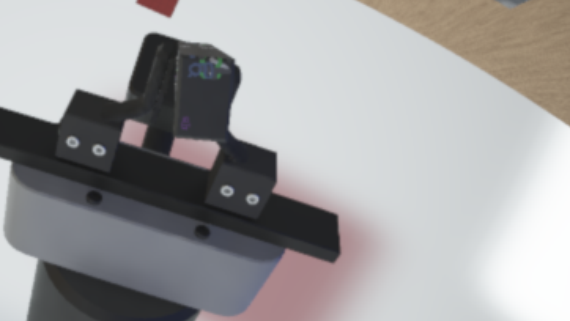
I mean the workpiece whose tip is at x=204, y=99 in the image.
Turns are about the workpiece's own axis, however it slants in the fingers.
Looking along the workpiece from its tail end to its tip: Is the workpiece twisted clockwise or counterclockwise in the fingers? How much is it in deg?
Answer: clockwise, 13°

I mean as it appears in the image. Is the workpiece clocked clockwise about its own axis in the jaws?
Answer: no
